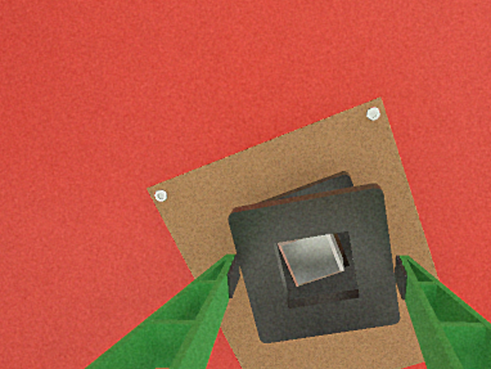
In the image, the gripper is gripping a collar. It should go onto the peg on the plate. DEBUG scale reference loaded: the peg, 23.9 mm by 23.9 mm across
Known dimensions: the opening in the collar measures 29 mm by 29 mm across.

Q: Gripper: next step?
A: Turn the collar 11° counterclockwise, as seen from its rear end. Shift the collar 3 mm left and 8 mm to the far side. Then push it straight on.

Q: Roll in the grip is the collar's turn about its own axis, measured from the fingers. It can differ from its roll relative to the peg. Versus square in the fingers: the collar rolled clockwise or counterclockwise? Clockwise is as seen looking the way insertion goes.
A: counterclockwise
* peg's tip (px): [311, 258]
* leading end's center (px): [317, 263]
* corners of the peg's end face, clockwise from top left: [281, 246], [324, 231], [340, 270], [298, 284]
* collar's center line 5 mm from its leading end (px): [317, 268]
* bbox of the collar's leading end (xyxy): [229, 181, 397, 334]
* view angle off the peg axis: 25°
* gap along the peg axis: 22 mm
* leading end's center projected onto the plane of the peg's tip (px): [317, 242]
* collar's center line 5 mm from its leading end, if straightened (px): [317, 268]
